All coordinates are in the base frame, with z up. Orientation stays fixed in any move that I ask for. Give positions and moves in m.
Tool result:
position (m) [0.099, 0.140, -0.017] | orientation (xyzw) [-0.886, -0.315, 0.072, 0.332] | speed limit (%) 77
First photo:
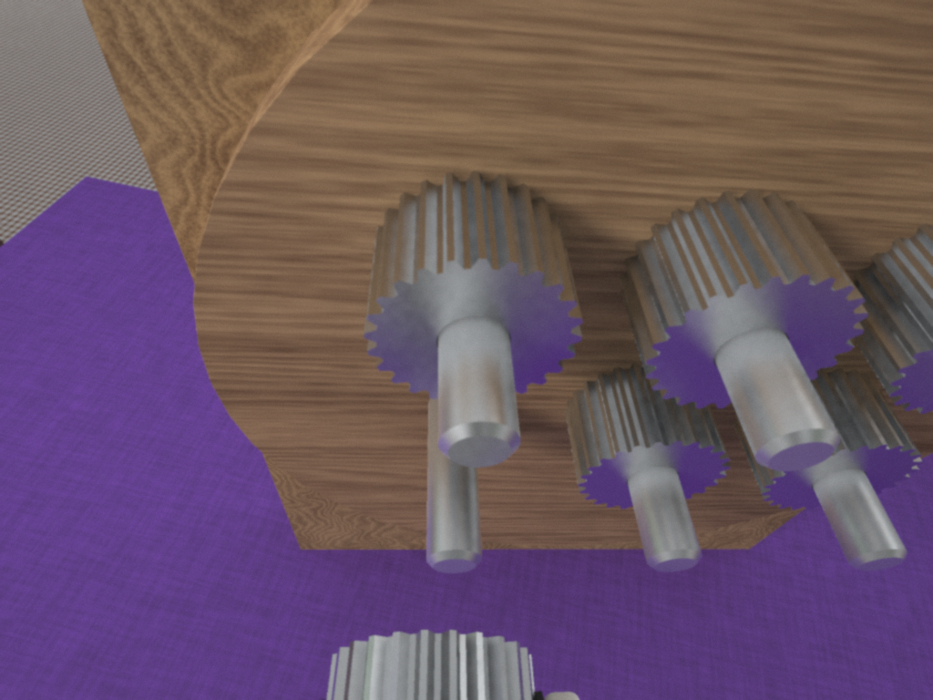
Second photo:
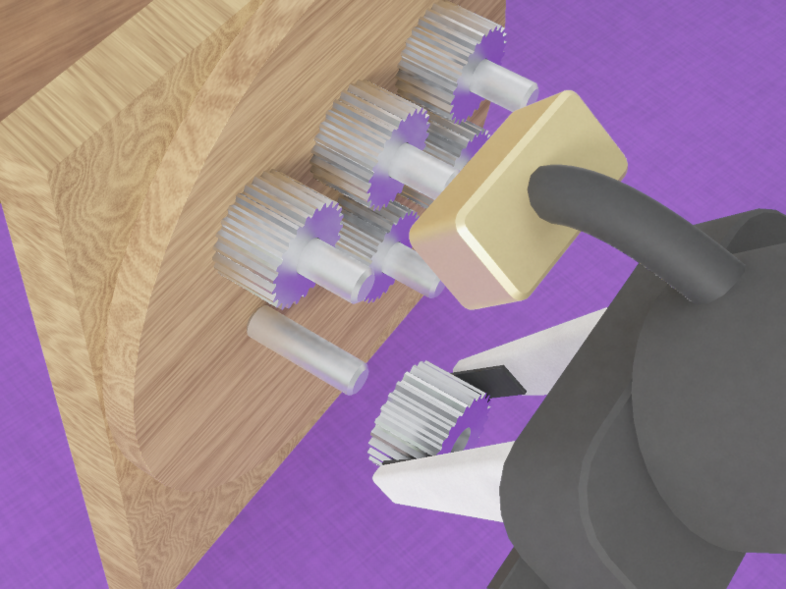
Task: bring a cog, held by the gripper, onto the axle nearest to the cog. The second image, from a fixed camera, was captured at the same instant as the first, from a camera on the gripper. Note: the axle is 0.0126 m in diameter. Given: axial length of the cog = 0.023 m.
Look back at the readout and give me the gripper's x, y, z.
[0.099, 0.140, -0.017]

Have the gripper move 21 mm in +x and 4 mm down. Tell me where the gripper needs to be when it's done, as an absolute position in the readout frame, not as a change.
[0.120, 0.140, -0.021]

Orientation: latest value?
[-0.886, -0.315, 0.072, 0.332]
